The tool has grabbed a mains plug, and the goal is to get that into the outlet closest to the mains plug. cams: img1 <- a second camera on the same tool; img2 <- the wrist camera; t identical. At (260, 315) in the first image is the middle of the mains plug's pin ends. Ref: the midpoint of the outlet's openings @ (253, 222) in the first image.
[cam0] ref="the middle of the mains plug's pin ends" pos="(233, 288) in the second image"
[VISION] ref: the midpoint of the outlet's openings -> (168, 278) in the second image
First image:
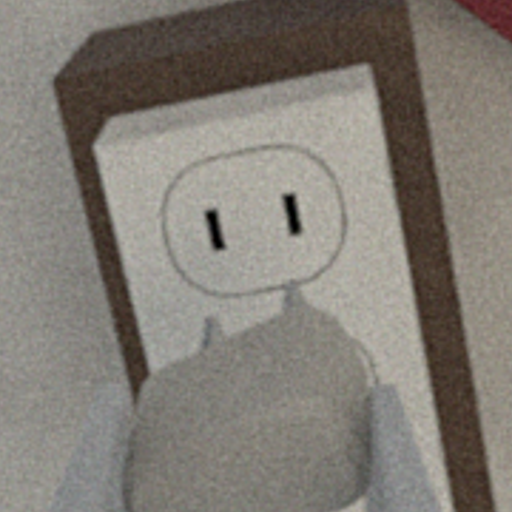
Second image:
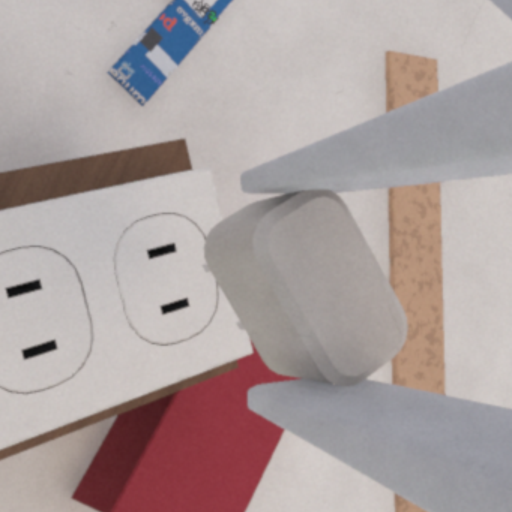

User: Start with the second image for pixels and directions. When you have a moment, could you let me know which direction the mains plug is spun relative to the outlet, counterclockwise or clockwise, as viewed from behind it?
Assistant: Counterclockwise
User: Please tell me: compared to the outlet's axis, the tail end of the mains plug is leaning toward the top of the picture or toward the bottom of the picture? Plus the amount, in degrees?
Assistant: 1 degree up
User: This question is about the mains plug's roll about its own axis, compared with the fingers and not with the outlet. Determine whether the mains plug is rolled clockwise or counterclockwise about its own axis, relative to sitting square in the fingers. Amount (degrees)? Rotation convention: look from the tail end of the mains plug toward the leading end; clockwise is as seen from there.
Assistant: 29 degrees counterclockwise
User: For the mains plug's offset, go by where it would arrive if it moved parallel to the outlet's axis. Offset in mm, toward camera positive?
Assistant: 4.2 mm
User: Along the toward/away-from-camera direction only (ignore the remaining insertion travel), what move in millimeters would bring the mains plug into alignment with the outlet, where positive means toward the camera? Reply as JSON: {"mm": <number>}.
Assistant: {"mm": -4.2}
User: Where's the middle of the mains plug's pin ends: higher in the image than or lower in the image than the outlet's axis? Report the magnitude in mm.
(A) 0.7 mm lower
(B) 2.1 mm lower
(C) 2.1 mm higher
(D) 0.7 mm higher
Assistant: B
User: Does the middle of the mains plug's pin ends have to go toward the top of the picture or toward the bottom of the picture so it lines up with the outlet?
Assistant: Up
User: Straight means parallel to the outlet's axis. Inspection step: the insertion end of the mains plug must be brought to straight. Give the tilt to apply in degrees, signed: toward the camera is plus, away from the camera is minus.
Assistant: 11°
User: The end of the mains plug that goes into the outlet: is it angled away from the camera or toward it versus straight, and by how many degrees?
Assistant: Away from the camera, 11°
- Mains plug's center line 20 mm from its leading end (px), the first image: (253, 388)
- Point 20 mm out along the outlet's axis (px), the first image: (250, 256)
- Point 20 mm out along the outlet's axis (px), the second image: (214, 278)
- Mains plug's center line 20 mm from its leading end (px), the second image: (275, 288)
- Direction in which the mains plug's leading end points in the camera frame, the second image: [-0.50, 0.07, 0.86]
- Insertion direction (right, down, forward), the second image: [-0.65, 0.05, 0.76]
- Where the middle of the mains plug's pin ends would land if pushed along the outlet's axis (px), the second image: (150, 287)
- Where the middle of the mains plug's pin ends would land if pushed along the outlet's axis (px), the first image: (264, 248)
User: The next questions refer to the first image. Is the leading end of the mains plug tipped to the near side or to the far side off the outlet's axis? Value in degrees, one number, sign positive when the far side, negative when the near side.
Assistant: -11
